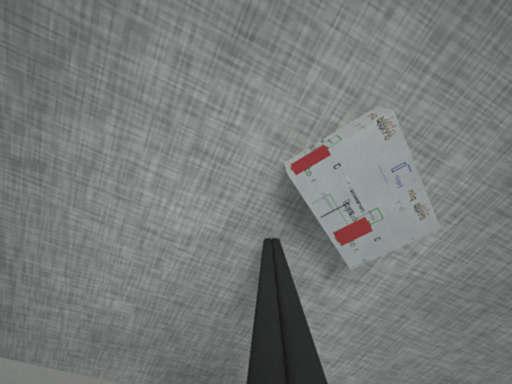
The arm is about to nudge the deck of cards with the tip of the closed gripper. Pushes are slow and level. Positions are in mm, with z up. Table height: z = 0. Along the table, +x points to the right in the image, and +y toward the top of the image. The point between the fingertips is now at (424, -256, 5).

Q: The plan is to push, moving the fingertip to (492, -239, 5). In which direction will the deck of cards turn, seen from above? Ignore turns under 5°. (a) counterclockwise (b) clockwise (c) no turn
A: a

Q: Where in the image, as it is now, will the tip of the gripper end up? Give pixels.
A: (379, 218)

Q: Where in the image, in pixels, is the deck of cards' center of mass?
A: (363, 196)

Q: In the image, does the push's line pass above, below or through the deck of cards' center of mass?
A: Below it

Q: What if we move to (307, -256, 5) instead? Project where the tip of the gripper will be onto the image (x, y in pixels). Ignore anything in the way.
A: (92, 242)

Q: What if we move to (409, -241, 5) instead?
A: (247, 222)
